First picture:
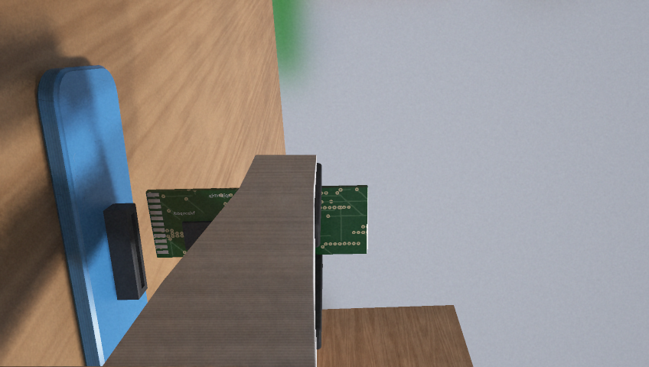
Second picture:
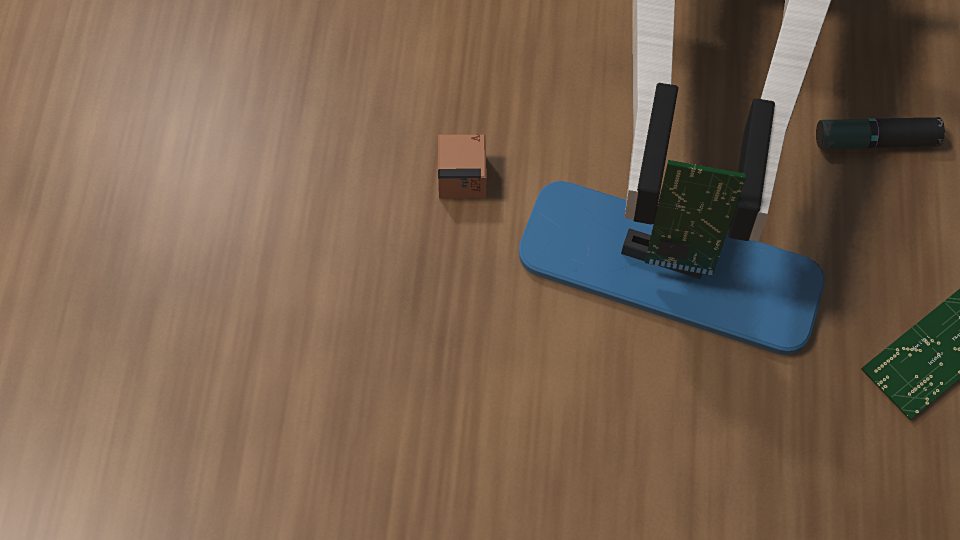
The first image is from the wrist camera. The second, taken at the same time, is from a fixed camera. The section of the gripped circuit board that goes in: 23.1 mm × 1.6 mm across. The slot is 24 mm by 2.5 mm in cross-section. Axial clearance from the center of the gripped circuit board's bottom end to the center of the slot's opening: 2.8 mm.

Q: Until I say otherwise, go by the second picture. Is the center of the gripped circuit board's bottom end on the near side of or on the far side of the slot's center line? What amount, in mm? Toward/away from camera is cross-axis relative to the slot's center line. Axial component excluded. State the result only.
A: Near side, 6.7 mm
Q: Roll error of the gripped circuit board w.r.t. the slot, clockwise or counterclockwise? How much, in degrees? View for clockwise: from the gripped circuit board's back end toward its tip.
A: Counterclockwise, 8°
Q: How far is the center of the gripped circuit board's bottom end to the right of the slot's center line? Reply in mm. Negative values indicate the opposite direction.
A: 6.0
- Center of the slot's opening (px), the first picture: [138, 251]
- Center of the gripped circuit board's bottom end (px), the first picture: [152, 224]
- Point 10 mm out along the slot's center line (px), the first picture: [170, 250]
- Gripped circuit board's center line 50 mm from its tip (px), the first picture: [311, 221]
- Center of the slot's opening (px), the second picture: [666, 249]
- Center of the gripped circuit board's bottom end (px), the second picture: [679, 267]
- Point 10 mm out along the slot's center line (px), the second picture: [669, 235]
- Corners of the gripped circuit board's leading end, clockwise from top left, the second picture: [645, 259], [713, 271], [712, 275], [644, 263]
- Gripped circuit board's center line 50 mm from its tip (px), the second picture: [698, 196]
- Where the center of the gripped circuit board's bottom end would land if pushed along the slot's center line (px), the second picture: [677, 271]
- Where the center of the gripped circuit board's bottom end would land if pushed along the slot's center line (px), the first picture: [143, 224]
